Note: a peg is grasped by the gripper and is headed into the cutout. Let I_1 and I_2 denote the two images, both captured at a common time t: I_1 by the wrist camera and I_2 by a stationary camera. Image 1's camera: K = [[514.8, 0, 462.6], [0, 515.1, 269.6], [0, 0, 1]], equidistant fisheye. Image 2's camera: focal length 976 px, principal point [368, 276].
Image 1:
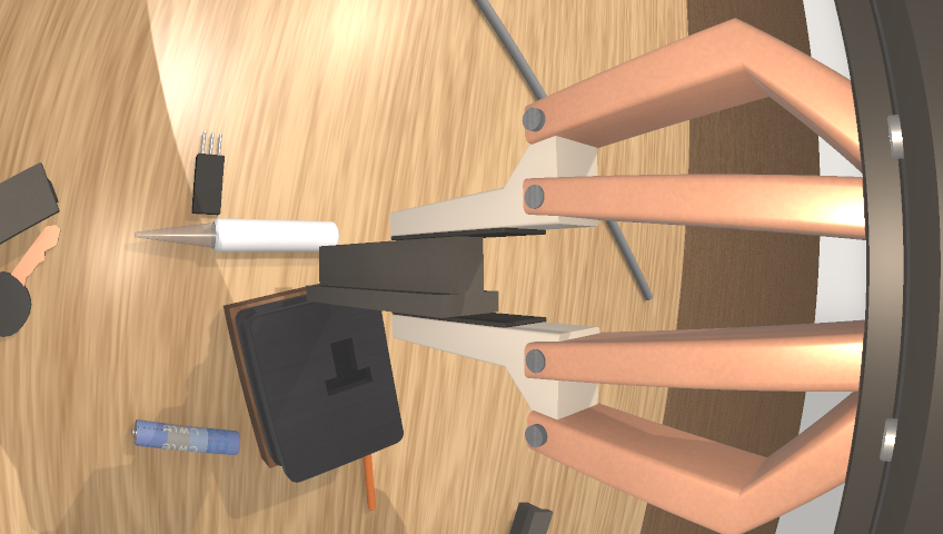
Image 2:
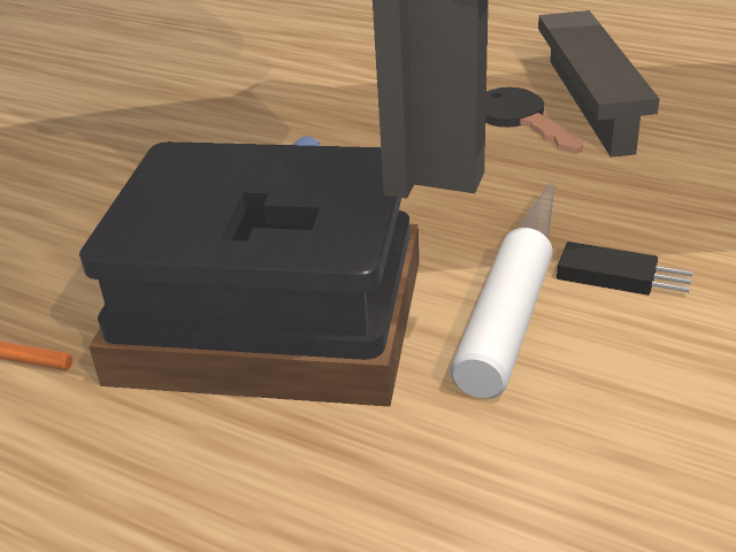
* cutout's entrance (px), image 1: [345, 364]
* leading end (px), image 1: [329, 272]
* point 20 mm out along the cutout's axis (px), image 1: [370, 375]
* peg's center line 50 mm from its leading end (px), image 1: [414, 274]
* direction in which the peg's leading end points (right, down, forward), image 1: [-0.67, -0.01, 0.74]
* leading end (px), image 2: [437, 176]
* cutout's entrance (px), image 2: [273, 217]
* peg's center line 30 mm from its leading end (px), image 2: [436, 51]
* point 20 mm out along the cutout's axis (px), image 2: [262, 138]
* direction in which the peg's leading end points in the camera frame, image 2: [0.06, 0.76, 0.65]
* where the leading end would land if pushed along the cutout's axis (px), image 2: [438, 214]
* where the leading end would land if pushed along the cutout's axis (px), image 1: [319, 272]
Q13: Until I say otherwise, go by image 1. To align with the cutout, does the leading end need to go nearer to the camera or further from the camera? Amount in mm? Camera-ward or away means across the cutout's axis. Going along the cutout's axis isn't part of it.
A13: further, 20.7 mm
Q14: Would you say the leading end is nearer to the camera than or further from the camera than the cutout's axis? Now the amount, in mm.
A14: nearer, 20.7 mm
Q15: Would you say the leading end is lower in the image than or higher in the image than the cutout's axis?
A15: higher
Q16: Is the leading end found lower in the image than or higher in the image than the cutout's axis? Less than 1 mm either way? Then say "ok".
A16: higher
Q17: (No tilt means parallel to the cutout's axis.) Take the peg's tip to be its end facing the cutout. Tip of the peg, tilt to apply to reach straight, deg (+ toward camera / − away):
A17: -3.3°
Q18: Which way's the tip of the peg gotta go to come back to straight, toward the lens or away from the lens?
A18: Away
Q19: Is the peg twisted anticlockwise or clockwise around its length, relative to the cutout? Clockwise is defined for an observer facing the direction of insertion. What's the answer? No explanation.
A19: clockwise
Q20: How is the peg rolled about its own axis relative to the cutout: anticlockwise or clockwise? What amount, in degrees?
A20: clockwise, 10.1°
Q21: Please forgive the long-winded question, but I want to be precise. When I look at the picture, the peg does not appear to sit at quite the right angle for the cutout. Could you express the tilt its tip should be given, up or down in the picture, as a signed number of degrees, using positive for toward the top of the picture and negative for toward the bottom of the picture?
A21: +2.4°
